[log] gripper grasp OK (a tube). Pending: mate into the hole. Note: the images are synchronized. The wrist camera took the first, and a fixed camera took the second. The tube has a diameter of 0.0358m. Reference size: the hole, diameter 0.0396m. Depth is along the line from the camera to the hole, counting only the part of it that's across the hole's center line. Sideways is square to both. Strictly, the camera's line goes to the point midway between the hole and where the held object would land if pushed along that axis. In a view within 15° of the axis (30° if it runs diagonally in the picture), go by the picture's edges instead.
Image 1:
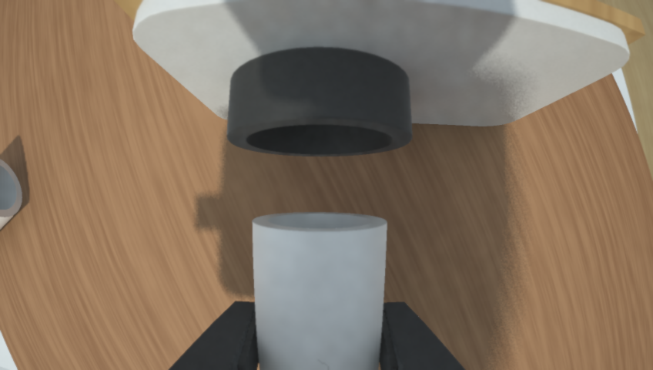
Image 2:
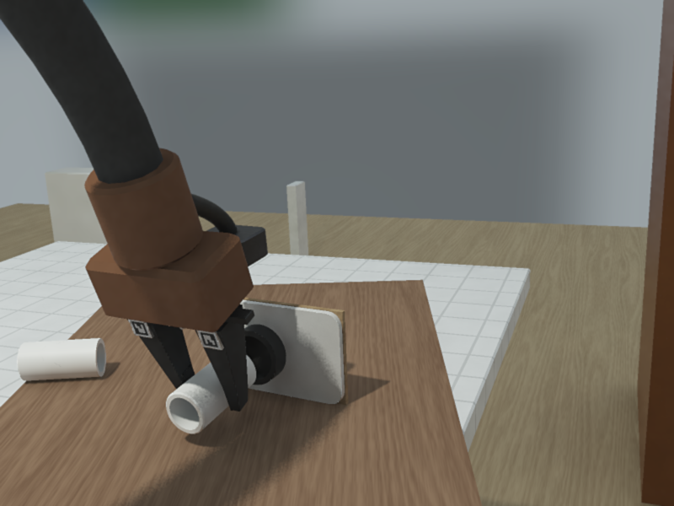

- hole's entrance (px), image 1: (319, 142)
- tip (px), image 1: (319, 219)
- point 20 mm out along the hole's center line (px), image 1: (319, 217)
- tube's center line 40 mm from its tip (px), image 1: (318, 351)
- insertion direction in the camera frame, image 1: [0.00, -1.00, 0.07]
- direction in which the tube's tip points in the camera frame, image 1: [0.01, -1.00, -0.04]
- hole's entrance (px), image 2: (251, 358)
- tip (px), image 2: (237, 368)
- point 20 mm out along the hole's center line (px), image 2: (238, 366)
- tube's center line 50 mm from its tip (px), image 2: (201, 399)
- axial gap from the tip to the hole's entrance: 21 mm
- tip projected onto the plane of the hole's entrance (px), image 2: (251, 359)
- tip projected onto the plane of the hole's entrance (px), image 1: (319, 143)

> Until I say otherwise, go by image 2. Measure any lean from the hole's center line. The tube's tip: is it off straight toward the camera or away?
Toward, by 4°.

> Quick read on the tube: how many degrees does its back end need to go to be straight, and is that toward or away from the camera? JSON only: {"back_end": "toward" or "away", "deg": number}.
{"back_end": "toward", "deg": 4}

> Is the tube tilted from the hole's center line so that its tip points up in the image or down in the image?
up

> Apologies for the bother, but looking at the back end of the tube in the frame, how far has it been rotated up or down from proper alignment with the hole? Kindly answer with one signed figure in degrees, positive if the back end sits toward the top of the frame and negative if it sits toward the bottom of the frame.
-5°

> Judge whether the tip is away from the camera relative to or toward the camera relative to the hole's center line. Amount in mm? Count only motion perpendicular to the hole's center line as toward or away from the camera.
away, 1 mm

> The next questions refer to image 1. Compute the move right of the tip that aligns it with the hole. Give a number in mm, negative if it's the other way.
0
